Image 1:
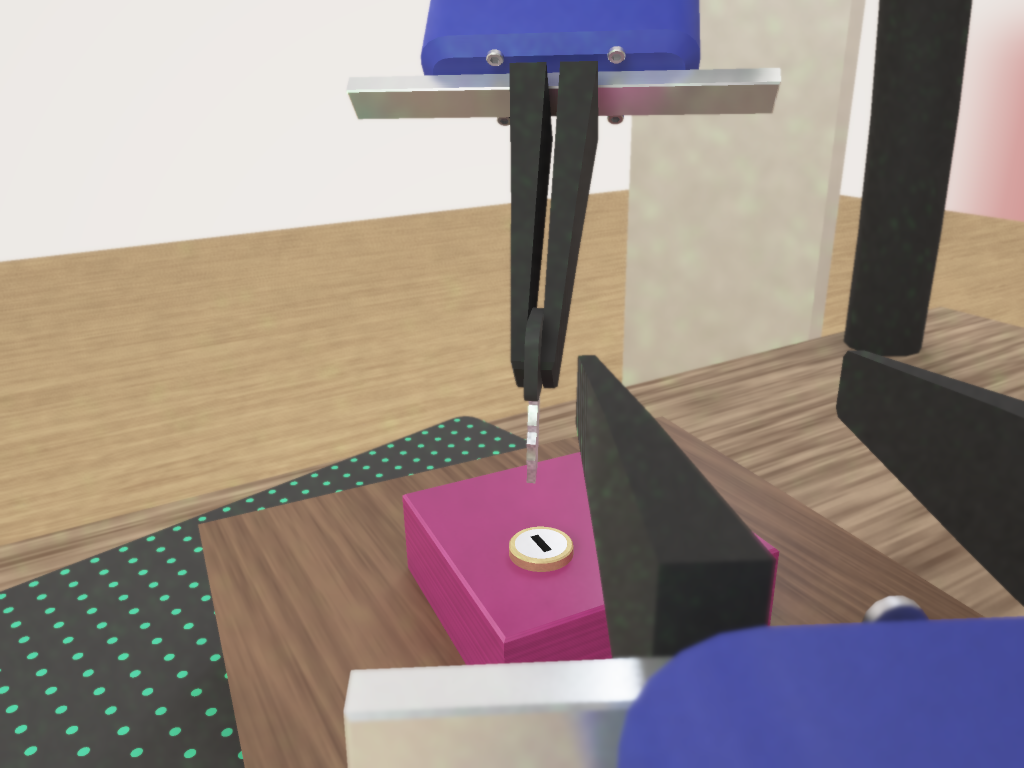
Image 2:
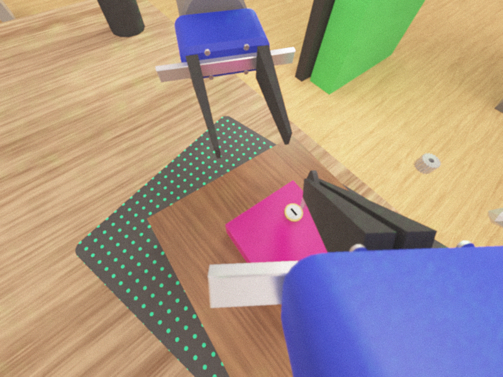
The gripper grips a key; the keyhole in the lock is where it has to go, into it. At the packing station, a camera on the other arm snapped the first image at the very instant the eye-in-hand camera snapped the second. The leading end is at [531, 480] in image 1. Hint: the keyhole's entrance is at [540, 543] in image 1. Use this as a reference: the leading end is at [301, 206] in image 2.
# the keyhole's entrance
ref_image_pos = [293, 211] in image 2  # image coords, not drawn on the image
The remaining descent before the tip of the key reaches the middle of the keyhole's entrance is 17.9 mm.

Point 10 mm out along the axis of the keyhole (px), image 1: [540, 511]
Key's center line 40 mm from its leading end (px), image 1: [536, 336]
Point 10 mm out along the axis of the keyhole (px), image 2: [296, 207]
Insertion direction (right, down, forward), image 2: [-0.05, 0.47, 0.88]
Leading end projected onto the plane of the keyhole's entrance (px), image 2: [296, 213]
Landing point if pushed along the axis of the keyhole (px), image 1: [532, 539]
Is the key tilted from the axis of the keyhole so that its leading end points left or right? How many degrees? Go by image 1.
Left, 2°
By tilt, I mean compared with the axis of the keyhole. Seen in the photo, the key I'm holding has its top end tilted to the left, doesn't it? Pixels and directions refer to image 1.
No
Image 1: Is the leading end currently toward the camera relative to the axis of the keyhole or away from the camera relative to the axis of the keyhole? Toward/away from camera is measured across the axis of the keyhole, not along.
Away
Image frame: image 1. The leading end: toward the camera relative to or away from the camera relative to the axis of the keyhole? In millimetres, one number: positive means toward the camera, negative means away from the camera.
-2.0
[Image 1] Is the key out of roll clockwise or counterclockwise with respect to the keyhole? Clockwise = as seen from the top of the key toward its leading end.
Clockwise
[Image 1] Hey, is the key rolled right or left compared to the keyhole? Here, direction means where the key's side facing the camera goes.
Left
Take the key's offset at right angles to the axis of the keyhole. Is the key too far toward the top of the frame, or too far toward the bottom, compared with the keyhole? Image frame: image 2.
Too far toward the bottom
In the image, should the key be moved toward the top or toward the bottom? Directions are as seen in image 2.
Top
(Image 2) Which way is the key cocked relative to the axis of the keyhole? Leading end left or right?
Right
